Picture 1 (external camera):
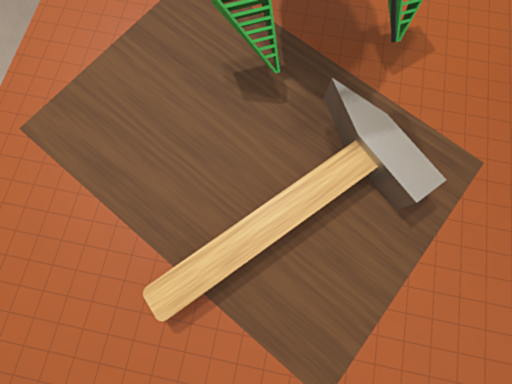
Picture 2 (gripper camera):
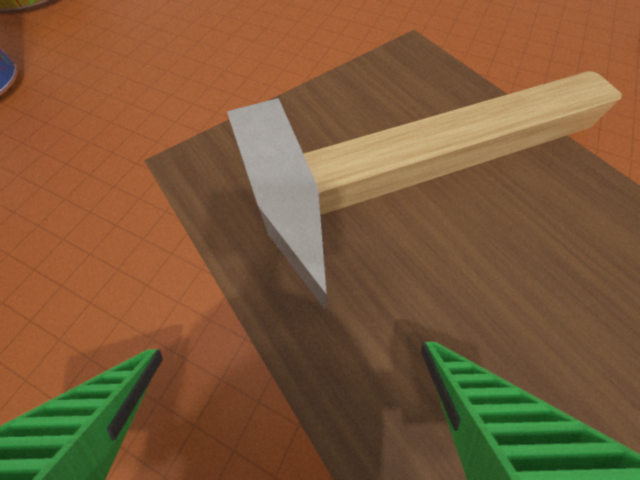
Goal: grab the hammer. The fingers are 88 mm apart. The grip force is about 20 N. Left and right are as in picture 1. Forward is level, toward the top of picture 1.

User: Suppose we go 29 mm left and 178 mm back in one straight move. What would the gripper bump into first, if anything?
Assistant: The hammer
